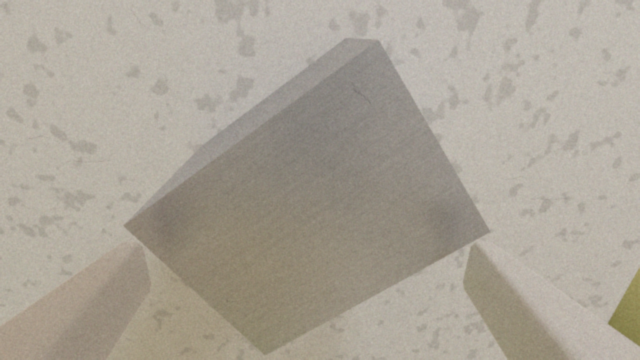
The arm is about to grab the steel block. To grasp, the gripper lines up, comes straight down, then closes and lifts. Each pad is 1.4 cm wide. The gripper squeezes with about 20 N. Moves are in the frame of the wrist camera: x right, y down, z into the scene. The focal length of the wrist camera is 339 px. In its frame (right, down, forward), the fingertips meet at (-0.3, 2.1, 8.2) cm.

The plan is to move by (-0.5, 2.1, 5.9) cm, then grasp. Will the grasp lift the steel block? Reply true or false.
false

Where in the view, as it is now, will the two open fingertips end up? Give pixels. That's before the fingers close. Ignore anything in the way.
(207, 280) and (393, 279)

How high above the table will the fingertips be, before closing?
3.3 cm

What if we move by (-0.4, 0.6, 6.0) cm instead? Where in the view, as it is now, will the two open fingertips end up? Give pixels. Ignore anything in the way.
(212, 243) and (396, 243)

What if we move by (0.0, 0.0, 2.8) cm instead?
(192, 243) and (430, 243)

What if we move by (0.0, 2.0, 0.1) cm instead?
(148, 349) and (465, 346)

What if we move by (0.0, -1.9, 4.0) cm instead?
(204, 184) and (418, 185)

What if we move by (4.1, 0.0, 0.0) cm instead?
(320, 265) and (634, 264)

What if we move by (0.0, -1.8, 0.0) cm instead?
(147, 190) and (466, 191)
